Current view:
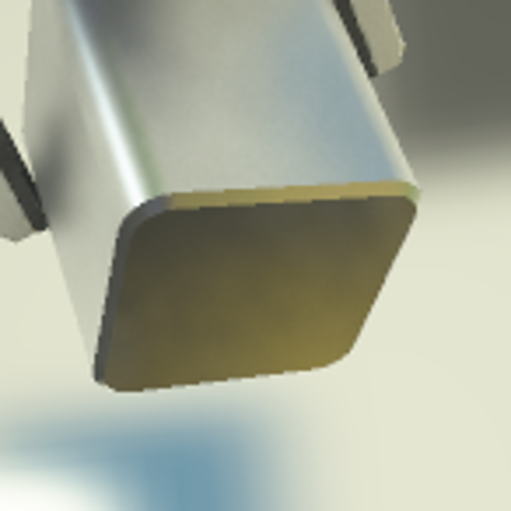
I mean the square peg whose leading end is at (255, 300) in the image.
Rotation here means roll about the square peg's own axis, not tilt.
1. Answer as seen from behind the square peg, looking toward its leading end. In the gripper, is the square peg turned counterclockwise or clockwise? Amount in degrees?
29° counterclockwise
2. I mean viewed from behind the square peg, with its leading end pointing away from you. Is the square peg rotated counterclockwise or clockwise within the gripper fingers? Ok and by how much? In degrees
29° counterclockwise
